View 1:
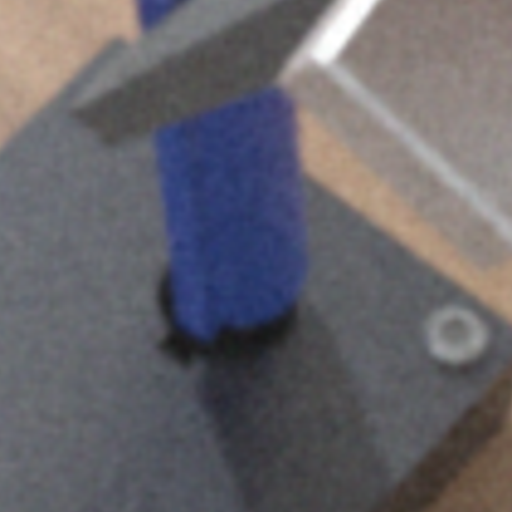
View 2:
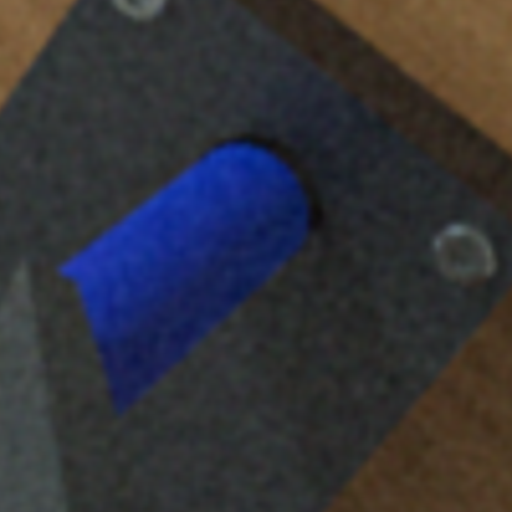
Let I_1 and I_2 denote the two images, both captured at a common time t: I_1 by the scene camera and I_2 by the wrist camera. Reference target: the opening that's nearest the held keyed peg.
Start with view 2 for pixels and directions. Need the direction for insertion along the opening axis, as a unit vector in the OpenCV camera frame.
[0.43, -0.11, 0.90]
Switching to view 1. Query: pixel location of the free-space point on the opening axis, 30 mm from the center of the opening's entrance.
[252, 129]
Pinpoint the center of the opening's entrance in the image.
[229, 296]
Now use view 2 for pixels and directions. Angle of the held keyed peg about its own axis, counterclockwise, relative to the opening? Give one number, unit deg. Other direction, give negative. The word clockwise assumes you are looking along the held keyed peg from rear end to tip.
7
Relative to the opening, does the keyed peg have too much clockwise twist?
No.
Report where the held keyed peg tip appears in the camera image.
[251, 203]
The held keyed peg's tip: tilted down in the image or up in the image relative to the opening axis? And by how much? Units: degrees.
5° up
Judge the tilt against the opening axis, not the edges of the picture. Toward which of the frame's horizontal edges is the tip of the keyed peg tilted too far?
Toward the top edge
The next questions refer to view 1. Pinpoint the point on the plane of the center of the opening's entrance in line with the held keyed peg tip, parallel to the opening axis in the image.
[238, 287]
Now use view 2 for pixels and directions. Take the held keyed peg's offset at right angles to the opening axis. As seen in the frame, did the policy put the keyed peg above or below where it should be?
Above
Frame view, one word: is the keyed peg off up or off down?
up
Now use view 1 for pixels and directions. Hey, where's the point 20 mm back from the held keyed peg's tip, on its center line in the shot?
[231, 170]
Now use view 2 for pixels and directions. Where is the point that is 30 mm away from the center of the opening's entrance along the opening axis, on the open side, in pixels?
[156, 295]
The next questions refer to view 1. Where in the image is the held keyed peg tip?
[241, 267]
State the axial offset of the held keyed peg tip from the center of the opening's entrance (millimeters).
3.9
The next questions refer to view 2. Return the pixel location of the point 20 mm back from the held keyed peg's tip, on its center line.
[164, 277]
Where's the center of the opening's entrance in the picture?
[255, 201]
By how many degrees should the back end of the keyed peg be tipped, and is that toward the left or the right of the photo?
6°, toward the right.
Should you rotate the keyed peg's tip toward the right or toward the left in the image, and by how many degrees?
Toward the left, 6°
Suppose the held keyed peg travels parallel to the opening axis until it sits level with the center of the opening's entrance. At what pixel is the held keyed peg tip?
[263, 193]
